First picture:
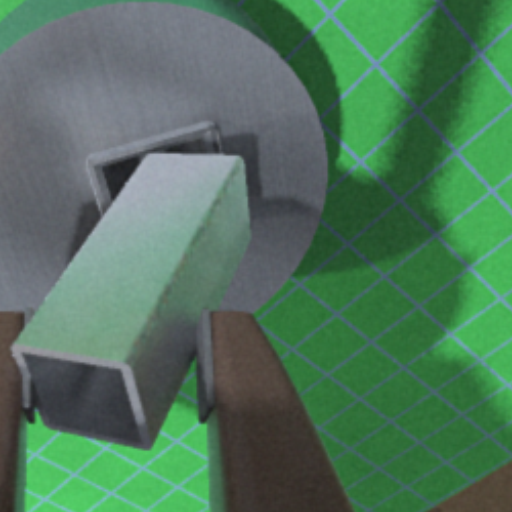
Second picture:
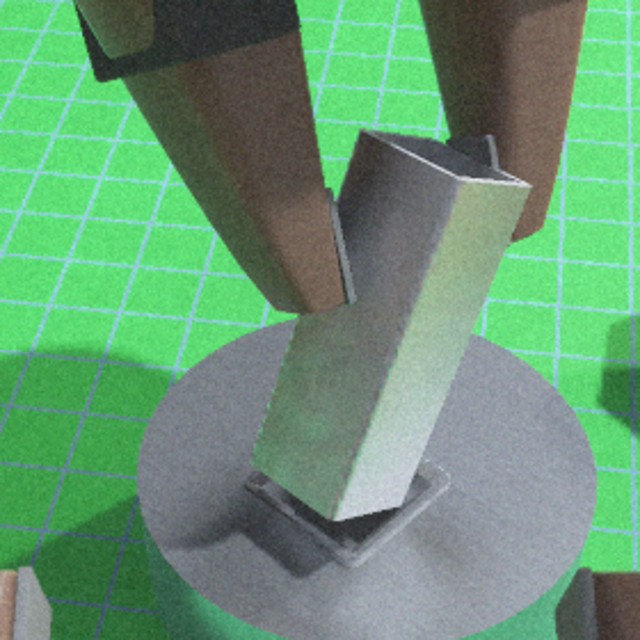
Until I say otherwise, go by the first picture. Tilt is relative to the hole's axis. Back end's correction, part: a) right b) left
a

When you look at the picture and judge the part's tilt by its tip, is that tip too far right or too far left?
The tip is too far right.

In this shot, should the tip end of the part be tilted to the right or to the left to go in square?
It should be tilted to the left.

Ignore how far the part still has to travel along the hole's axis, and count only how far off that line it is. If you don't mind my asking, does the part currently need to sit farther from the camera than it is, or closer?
farther

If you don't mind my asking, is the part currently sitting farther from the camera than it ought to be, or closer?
closer

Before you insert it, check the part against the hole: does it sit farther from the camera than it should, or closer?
Closer

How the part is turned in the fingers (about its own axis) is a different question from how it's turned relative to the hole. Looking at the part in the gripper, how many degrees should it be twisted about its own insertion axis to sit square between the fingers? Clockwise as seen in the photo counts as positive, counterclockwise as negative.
14°

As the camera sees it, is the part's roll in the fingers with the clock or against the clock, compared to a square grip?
against the clock

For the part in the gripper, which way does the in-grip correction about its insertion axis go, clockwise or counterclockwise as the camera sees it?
clockwise

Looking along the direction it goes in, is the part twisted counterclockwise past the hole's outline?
No.

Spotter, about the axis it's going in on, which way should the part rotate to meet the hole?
Counterclockwise

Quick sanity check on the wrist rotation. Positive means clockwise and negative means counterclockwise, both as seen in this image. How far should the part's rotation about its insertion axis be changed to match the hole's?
-4°

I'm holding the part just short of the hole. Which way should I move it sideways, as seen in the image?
Left.

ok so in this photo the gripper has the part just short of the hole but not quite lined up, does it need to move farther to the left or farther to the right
farther to the left

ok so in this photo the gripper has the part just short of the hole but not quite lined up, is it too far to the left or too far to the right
too far to the right
